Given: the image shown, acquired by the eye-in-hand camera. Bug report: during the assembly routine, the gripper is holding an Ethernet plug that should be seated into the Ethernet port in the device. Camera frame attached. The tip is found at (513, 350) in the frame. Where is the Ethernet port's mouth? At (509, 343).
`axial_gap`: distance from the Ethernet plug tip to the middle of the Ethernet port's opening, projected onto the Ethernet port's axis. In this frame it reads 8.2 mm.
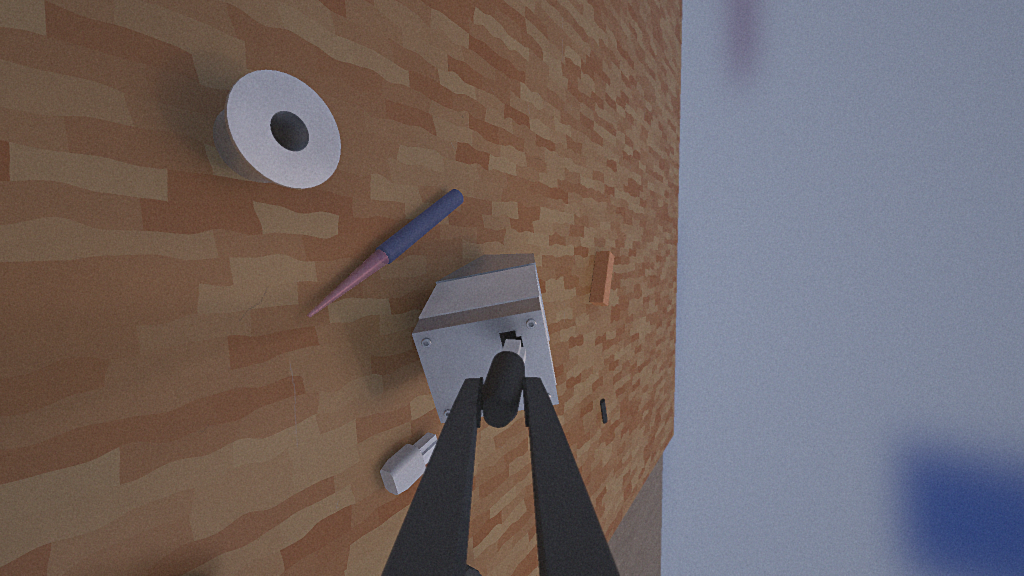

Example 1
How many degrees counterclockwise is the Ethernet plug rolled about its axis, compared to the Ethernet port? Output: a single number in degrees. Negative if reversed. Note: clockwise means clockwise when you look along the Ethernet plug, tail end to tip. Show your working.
Across its tip, its midline runs from (503, 350) to (523, 351)
Matched to the Ethernet port, that would run from (504, 351) to (523, 349)
So it's rolled about 11° clockwise
=> -11
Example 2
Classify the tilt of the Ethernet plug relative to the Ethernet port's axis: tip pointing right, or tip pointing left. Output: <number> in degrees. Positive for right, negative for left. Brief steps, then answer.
Tip at (513, 350)
30 mm back along its center line: (502, 391)
If it were straight, that would be at (513, 390)
The difference has a component of 11.5 px left
At about 2.7 px/mm, that's 11.5 / 2.7 = 4.3 mm
Its tail end leans asin(4.3 / 30) = 8° that way, so its tip points right
=> 8
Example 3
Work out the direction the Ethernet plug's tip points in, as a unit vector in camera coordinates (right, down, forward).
[0.15, -0.39, 0.91]
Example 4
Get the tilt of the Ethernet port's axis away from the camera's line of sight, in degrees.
28°
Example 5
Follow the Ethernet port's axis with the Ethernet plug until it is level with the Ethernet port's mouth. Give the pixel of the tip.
(513, 342)
